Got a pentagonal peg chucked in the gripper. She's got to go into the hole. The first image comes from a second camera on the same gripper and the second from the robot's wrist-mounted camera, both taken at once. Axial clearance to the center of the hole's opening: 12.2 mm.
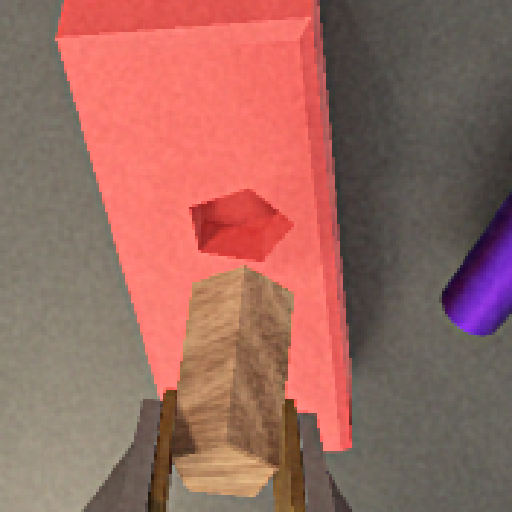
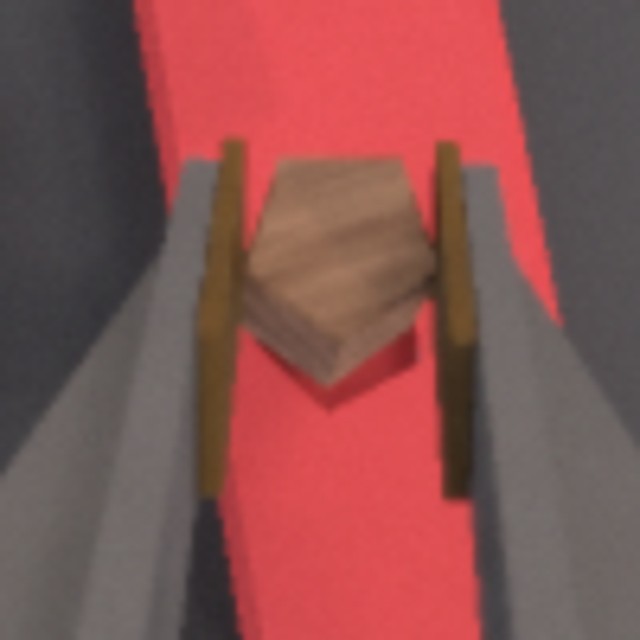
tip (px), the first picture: (242, 295)
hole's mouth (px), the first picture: (238, 227)
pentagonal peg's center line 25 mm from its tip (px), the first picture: (225, 448)
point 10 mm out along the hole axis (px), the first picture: (235, 278)
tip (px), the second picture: (326, 298)
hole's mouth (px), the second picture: (339, 321)
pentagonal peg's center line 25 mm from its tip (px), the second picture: (338, 248)
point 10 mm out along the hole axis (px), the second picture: (340, 313)
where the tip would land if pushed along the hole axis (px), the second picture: (326, 308)
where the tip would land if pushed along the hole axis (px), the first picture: (246, 233)
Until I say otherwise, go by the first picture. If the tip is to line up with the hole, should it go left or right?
left
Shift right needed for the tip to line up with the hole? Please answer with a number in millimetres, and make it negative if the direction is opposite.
-1
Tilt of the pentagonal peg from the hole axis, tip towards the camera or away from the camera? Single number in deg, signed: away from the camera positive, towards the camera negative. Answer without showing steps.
-4
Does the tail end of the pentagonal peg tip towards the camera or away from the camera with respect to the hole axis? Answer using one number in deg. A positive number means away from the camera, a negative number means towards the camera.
+4
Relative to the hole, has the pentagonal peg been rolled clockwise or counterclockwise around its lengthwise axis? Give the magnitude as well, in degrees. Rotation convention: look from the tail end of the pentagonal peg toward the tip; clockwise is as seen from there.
counterclockwise, 8°
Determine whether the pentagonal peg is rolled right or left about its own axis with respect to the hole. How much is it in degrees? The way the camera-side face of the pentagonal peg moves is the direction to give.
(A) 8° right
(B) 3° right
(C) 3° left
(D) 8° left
D
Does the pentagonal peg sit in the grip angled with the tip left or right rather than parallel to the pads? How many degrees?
right, 2°
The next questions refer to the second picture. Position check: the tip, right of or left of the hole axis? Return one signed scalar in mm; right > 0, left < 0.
-1
